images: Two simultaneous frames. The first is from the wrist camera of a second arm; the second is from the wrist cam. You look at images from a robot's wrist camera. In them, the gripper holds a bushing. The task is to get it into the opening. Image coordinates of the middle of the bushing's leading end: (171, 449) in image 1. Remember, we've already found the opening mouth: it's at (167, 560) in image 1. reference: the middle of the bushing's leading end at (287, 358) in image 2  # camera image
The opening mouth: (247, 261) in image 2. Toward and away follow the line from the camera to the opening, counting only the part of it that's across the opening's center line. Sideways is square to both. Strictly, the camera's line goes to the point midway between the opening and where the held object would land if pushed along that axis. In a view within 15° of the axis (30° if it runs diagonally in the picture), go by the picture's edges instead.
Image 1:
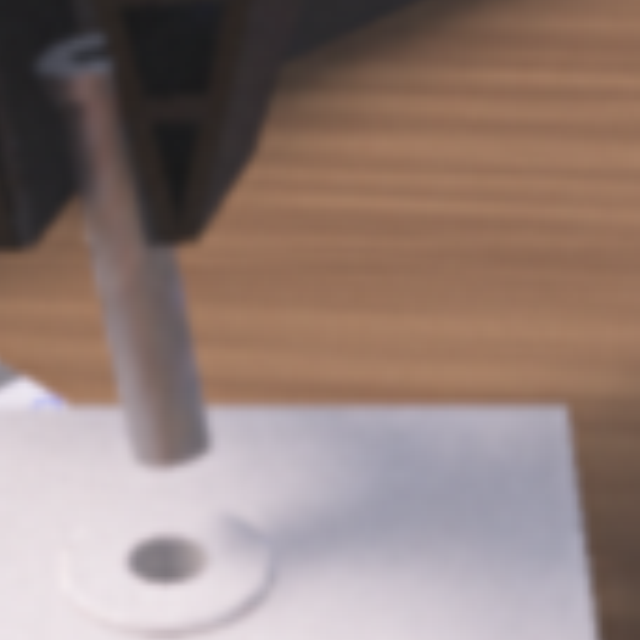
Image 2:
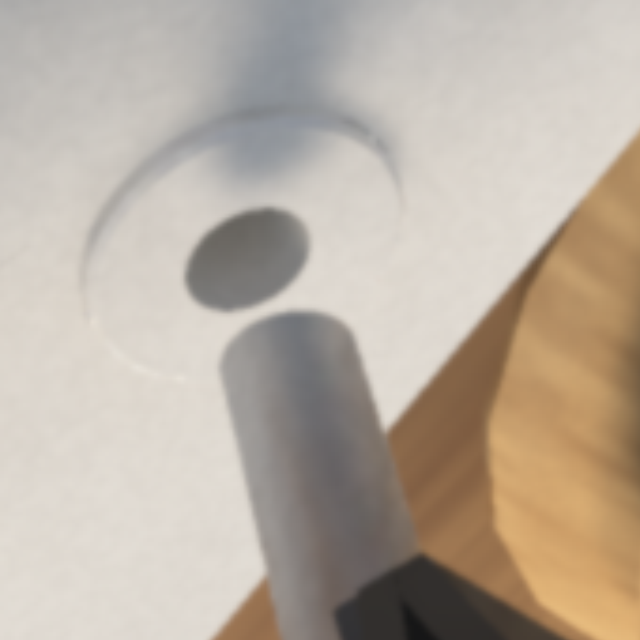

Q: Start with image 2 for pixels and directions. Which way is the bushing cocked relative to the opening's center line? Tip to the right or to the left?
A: right
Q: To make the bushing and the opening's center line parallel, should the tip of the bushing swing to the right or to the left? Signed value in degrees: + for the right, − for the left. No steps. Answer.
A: -11
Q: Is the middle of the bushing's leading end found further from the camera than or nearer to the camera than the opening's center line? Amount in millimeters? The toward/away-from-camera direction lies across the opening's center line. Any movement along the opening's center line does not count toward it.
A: 2 mm nearer
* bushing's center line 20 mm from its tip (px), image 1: (125, 207)
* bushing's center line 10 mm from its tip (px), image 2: (332, 526)
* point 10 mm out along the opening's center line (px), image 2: (327, 391)
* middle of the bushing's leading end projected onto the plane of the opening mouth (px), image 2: (218, 242)
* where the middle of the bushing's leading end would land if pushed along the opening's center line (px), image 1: (175, 543)
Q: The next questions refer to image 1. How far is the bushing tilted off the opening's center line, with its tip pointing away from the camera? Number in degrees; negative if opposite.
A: -8
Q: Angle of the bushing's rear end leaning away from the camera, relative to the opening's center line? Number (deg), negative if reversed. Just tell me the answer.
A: 8
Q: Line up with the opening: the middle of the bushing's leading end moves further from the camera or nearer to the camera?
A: nearer
